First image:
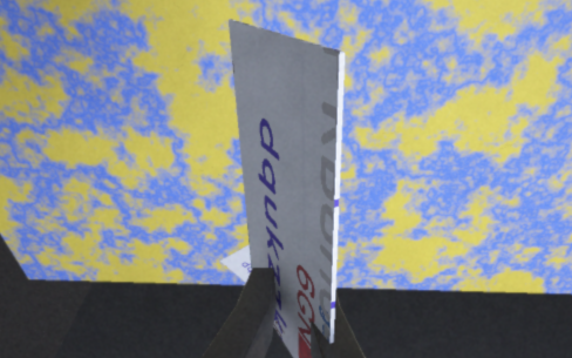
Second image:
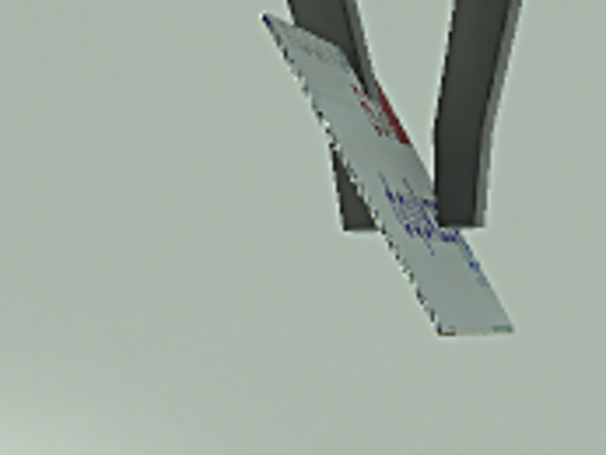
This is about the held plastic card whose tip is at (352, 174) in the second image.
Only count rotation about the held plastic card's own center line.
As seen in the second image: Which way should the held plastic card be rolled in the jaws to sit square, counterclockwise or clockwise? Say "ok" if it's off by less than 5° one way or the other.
clockwise
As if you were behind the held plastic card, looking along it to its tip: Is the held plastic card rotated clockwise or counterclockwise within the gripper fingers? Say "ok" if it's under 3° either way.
clockwise
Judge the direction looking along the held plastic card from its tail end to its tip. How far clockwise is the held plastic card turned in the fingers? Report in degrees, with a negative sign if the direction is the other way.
27.7
